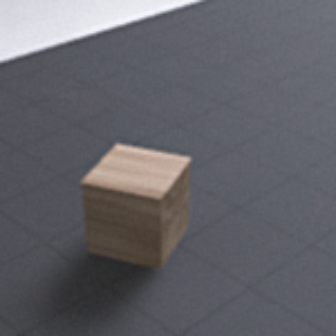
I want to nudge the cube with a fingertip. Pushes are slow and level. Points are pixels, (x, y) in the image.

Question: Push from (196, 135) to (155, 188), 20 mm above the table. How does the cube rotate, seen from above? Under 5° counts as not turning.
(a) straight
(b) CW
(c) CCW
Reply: b
